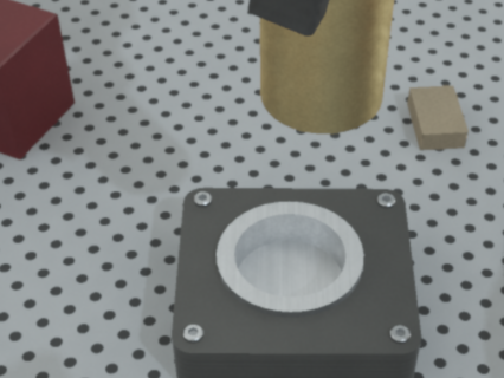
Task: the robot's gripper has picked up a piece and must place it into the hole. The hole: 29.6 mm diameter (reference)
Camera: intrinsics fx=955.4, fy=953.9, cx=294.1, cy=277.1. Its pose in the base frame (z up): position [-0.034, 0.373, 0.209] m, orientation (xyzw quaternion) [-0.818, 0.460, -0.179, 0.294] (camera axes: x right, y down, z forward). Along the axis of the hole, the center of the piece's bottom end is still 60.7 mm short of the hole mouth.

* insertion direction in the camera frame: [-0.02, 0.65, 0.76]

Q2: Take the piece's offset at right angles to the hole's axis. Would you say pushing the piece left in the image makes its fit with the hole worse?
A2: No

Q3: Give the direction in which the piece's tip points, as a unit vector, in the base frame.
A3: [0.00, 0.00, -1.00]
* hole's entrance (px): [290, 253]
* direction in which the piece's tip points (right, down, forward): [-0.02, 0.65, 0.76]
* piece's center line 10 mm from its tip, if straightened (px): [323, 54]

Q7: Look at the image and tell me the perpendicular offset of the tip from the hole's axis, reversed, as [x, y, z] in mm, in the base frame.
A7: [4.6, 9.2, 0.0]
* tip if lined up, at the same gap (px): [295, 67]

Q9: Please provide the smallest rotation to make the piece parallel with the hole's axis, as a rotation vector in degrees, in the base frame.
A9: [0, 0, 0]

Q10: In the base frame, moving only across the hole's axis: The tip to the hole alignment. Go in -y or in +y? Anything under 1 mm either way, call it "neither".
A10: +y

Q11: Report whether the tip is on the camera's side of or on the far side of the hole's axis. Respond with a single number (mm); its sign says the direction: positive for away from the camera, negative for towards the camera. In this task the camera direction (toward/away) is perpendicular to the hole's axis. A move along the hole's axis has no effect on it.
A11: -8.4
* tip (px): [321, 93]
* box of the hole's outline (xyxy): [234, 214, 345, 296]

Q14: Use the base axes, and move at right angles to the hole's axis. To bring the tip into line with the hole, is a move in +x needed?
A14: yes
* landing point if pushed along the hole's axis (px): [311, 279]
